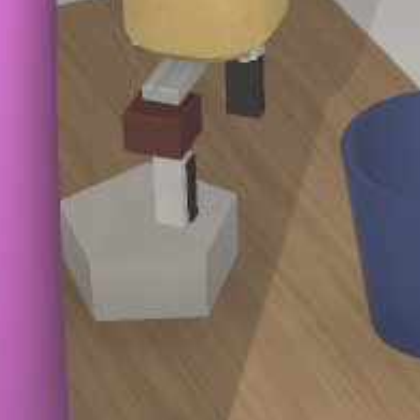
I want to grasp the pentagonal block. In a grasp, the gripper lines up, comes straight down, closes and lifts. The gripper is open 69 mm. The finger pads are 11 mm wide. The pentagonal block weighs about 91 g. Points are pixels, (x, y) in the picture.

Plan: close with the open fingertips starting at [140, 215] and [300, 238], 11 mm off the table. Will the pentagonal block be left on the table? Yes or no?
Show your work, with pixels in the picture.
Way in: a finger hits the pentagonal block at [141, 172].
Answer: Yes
